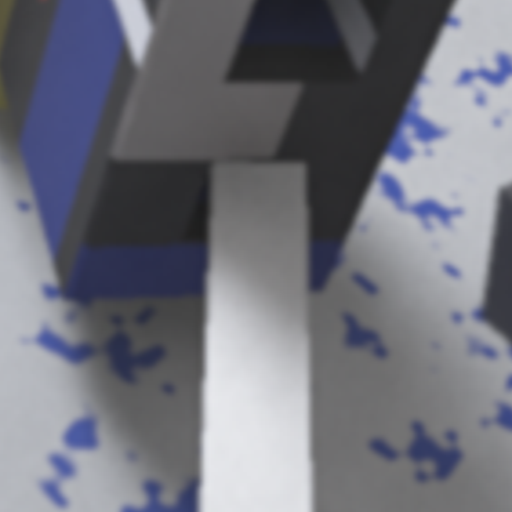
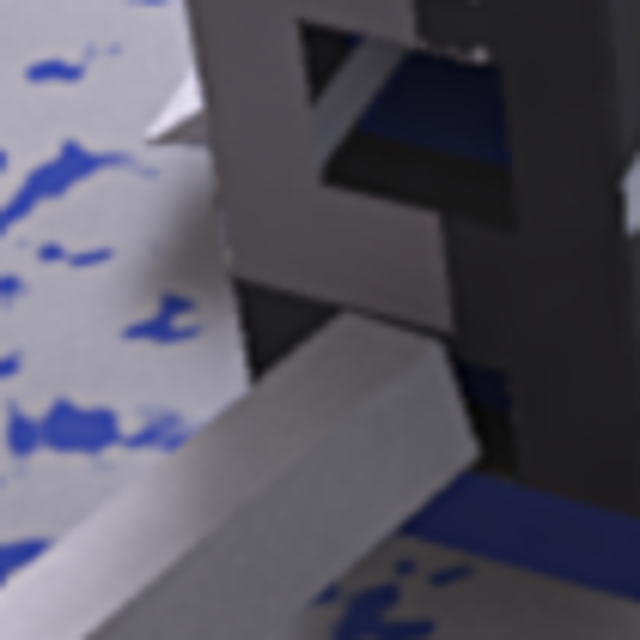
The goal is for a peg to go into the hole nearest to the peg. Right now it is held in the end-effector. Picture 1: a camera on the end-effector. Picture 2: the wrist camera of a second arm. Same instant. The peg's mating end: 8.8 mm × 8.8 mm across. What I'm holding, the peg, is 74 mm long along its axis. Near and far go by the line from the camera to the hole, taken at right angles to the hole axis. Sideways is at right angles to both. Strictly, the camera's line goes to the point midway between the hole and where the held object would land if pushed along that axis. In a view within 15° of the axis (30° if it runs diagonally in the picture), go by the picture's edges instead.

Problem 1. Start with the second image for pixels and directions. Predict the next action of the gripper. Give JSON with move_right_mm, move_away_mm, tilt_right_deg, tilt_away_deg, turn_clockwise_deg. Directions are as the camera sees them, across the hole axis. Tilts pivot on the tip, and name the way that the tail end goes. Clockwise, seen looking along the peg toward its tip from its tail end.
{"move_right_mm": 2.7, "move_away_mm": 4.4, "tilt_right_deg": 15, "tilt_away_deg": -8, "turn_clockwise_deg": 16}

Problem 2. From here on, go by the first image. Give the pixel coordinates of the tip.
[259, 195]

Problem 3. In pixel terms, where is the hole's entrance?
[239, 208]

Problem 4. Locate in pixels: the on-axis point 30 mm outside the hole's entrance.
[329, 453]

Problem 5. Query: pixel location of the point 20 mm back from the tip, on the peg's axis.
[257, 350]

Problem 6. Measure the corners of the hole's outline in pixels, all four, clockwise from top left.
[206, 175], [299, 174], [271, 239], [181, 242]

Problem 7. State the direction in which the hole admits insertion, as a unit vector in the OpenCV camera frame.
[-0.26, -0.71, 0.65]

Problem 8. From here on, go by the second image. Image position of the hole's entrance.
[444, 409]

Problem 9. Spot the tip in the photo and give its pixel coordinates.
[411, 382]

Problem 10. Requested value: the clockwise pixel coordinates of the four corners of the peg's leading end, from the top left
[345, 311], [439, 341], [478, 454], [385, 422]

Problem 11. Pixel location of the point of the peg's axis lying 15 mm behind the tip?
[240, 526]

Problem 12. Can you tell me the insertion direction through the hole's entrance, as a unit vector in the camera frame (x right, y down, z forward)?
[0.37, -0.51, 0.78]

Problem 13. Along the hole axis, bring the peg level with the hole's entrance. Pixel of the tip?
[432, 350]

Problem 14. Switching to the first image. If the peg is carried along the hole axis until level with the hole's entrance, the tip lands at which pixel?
[250, 173]
